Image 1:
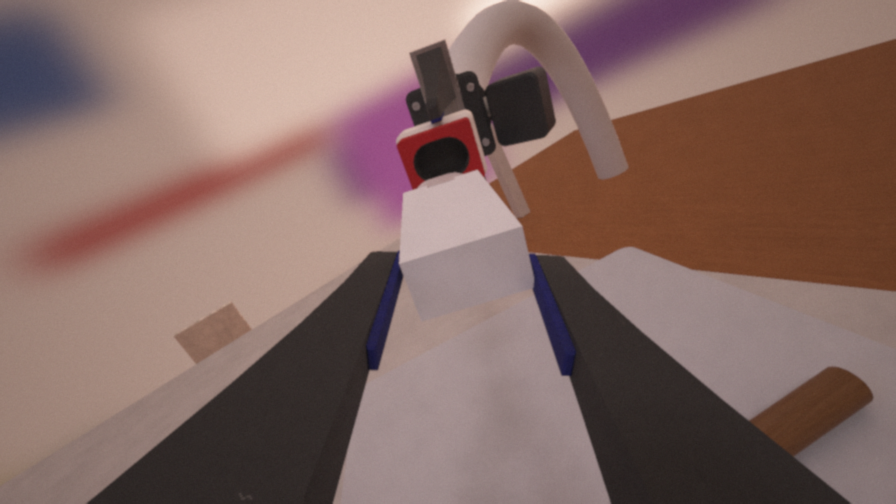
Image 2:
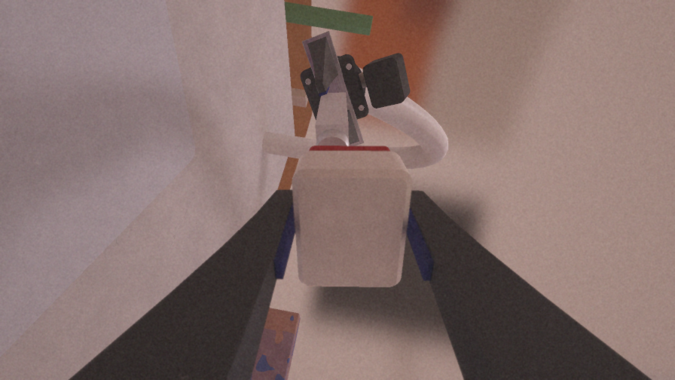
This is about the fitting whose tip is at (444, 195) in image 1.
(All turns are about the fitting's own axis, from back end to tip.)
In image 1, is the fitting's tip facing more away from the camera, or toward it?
Away
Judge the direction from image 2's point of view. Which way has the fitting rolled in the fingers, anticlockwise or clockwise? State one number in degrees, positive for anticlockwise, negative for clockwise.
-17
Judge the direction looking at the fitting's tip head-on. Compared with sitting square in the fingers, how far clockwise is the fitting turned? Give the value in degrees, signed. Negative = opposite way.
17
